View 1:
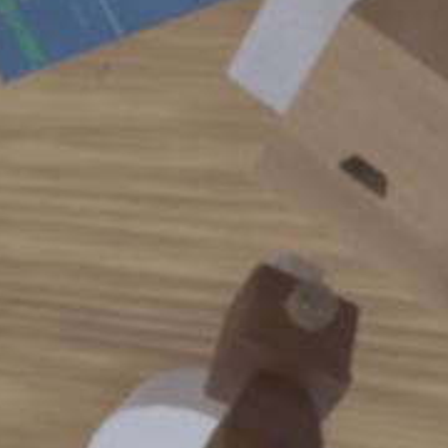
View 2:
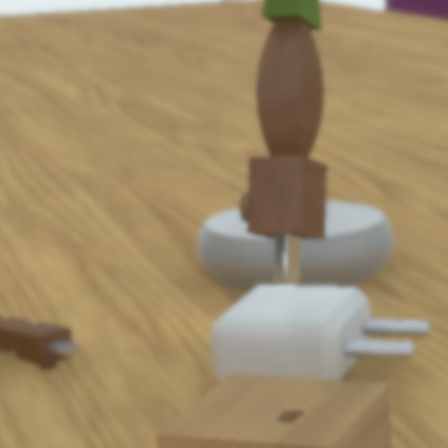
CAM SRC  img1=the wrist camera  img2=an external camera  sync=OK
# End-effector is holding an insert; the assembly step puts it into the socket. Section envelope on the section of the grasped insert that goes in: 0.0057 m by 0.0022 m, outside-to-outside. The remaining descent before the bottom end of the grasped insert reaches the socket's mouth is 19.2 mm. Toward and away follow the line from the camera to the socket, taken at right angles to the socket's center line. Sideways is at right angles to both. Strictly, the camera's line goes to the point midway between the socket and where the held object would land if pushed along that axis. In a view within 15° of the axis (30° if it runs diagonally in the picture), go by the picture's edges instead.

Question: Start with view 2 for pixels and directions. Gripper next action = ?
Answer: Swing the insert's tail end 4° left and 17° to the near side, pivoting on its tip. Shift the insert 1.4 mm to the near side. Then guide it straight in.
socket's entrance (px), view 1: (366,175)
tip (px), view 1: (303,267)
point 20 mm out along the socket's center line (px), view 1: (286,264)
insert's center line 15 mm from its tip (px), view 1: (279,371)
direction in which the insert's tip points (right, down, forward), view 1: [0.03, -0.61, 0.79]
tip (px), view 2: (285,283)
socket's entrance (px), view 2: (290,415)
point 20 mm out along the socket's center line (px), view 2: (283,280)
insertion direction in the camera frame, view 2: [0.04, 0.96, 0.27]
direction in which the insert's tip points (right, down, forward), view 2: [-0.03, 1.00, -0.03]
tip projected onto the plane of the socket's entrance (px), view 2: (291,412)
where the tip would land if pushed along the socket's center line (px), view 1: (377,181)

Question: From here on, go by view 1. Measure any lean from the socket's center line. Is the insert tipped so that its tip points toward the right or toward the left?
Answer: Its tip points toward the left.

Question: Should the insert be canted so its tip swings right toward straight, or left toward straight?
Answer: Right

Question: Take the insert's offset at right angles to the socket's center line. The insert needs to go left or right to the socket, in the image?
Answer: Left

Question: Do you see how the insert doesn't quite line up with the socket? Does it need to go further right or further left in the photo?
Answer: It needs to go further left.
